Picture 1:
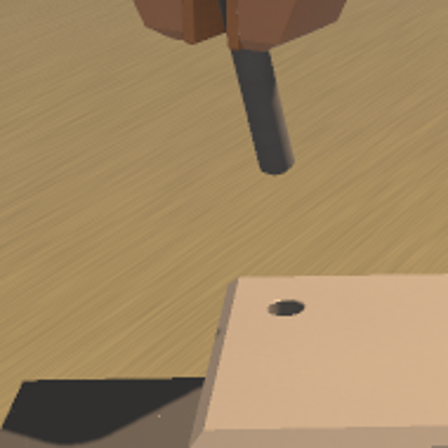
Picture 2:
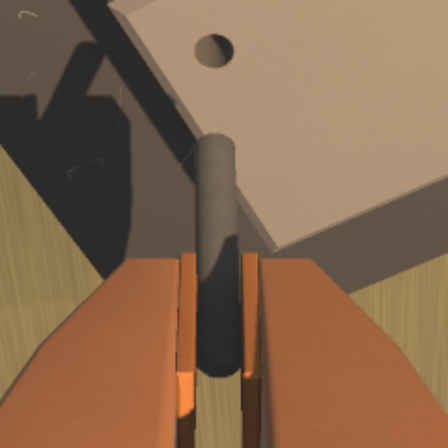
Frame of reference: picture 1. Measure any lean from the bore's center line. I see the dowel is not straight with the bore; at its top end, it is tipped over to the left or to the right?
It is tipped to the left.
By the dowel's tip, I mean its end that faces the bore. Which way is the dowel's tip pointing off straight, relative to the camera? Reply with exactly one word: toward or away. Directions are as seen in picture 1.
away
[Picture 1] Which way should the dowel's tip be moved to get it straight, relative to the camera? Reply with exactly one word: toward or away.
toward
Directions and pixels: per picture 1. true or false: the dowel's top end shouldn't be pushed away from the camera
false
